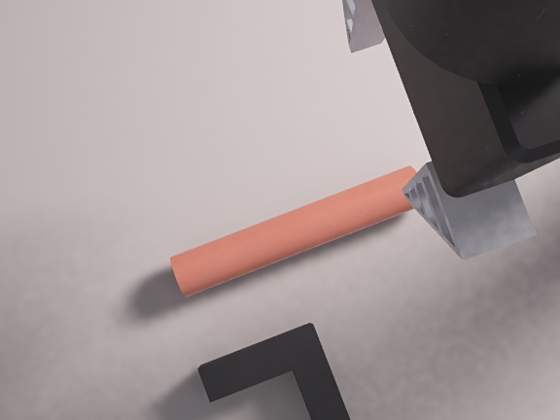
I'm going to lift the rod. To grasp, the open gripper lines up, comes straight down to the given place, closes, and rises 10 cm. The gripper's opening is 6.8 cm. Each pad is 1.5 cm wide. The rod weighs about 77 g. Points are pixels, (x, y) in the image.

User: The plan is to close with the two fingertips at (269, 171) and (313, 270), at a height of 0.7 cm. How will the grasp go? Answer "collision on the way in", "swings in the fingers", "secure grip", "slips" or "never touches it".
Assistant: secure grip
